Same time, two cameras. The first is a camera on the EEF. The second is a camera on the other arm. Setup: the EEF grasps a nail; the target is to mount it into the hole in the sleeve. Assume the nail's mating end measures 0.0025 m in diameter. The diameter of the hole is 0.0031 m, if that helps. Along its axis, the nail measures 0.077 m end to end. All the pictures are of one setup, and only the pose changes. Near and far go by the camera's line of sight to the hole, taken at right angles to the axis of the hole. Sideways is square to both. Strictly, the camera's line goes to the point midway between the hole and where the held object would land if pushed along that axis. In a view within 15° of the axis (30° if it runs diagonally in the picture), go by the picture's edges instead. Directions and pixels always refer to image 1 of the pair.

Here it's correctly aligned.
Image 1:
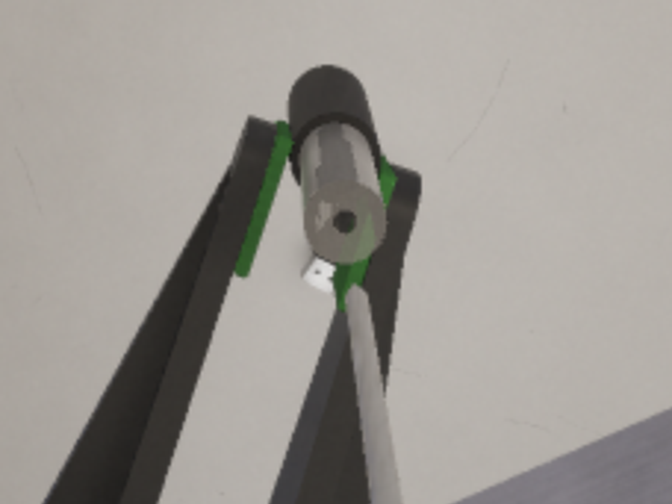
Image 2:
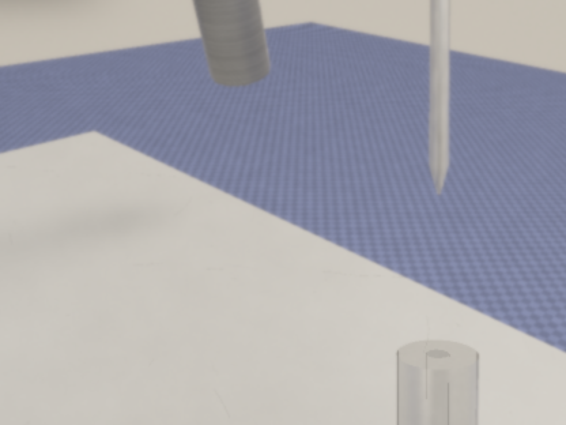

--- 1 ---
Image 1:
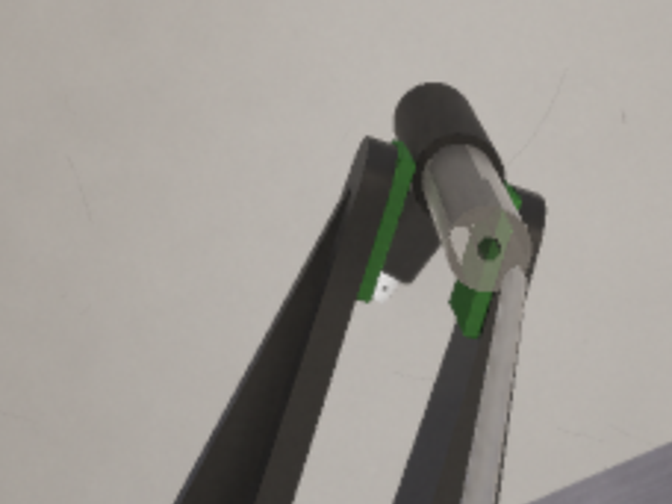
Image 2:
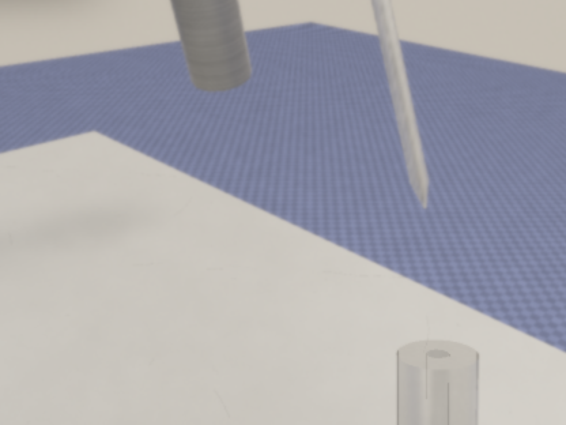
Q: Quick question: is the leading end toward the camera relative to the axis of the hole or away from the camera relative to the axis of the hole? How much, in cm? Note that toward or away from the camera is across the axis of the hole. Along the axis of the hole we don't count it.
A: Toward, 0.43 cm
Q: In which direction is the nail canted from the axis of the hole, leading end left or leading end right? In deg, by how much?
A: Right, 14°

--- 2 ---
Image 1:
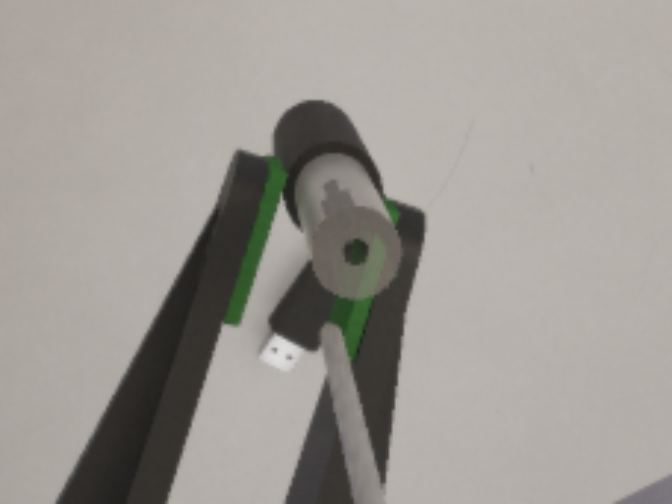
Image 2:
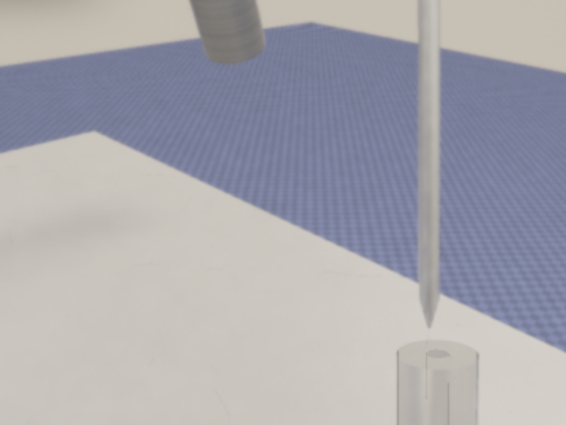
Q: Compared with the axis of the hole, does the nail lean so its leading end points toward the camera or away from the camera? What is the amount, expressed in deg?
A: 0°
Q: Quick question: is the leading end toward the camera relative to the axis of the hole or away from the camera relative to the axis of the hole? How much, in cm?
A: Away, 0.46 cm
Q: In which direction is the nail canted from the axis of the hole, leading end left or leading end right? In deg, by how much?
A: Right, 1°

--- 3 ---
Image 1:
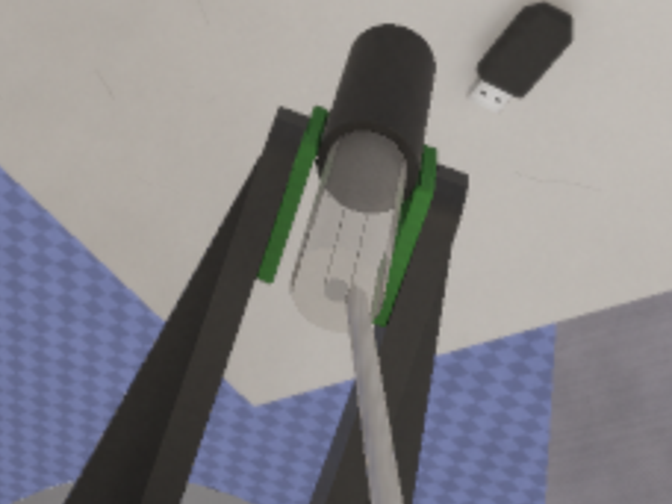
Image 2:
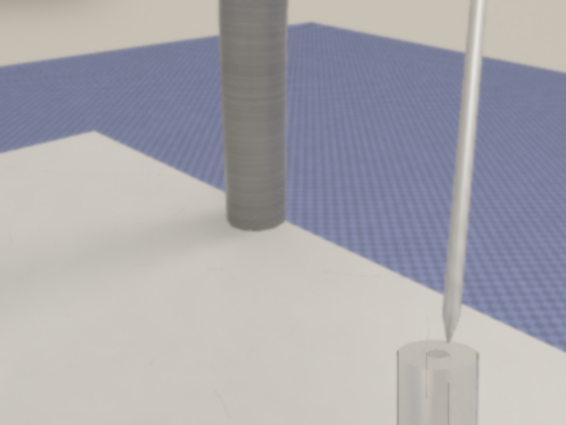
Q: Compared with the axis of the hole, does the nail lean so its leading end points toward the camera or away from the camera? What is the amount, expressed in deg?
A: Away, 15°
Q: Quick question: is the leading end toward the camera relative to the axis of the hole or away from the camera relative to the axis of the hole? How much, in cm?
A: Toward, 0.18 cm
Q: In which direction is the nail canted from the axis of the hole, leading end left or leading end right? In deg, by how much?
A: Left, 8°
